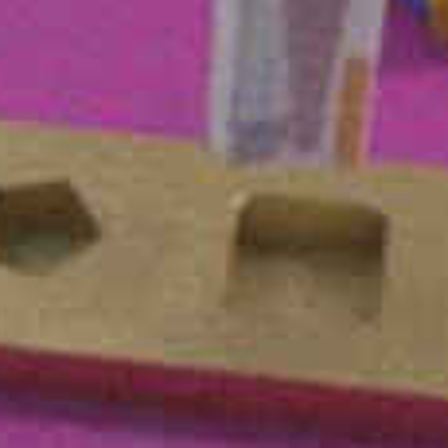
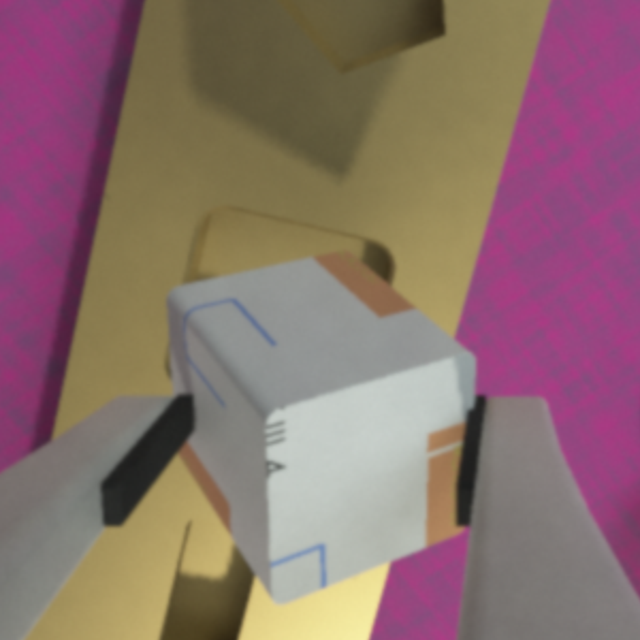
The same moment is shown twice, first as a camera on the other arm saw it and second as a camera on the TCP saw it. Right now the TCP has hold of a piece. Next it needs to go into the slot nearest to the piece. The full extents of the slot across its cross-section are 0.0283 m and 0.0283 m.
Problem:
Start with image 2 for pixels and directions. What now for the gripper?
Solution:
Tilt the piece's back end 29.5 degrees to the left, pivoting on its leading end. Turn it 15.5 degrees clockwise, as seen from its back end. Move the piece 5.7 mm away from the viewer. Then push it straight in.
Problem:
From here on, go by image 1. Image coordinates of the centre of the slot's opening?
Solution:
x=305, y=257
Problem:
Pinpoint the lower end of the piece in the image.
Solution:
x=281, y=144
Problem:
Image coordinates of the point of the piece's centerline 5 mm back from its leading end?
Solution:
x=284, y=115
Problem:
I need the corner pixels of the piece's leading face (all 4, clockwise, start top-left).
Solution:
x=203, y=123, x=334, y=127, x=364, y=166, x=225, y=163
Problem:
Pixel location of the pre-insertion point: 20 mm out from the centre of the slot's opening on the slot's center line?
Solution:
x=312, y=179
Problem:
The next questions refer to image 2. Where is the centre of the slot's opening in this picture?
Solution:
x=280, y=315
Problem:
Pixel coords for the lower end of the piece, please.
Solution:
x=266, y=352
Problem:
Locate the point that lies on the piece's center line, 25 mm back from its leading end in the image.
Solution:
x=358, y=456
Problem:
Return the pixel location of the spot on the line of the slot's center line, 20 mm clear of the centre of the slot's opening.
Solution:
x=264, y=370
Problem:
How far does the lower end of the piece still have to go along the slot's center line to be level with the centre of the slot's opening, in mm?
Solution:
27.7 mm
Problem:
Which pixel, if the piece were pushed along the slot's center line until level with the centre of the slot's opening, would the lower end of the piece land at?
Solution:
x=288, y=280
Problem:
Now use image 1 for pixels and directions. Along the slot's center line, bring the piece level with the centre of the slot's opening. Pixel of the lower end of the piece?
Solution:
x=274, y=254
